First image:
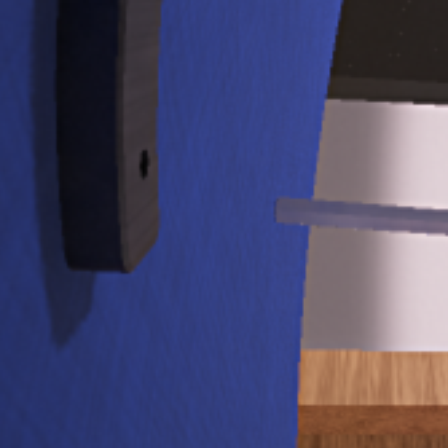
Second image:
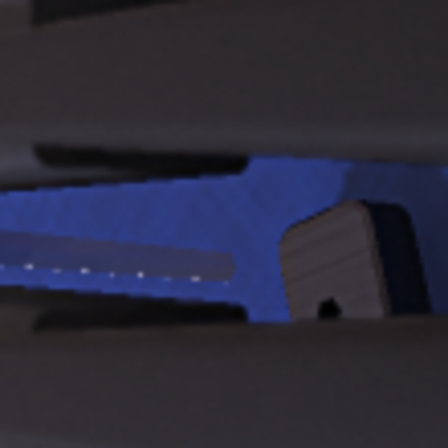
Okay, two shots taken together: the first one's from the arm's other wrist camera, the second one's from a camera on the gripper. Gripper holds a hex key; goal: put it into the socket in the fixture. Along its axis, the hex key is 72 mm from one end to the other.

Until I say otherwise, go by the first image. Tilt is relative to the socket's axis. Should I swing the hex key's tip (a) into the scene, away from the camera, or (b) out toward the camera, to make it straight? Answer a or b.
b

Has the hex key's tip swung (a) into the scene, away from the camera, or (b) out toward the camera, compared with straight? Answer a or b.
a

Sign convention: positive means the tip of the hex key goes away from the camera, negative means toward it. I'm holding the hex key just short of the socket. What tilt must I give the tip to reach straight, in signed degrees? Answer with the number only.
-5

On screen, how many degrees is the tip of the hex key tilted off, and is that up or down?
2°, up

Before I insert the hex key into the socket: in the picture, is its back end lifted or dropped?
Dropped

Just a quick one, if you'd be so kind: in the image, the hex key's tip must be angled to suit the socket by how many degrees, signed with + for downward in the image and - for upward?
+2°

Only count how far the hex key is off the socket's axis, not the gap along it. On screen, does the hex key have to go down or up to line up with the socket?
Up

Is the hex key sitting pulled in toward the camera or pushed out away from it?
Pulled in toward the camera, 1.4 mm.

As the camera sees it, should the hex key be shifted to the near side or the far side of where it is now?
the far side

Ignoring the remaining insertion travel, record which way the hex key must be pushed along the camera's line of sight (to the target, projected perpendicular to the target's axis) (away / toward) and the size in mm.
Away, 1.4 mm
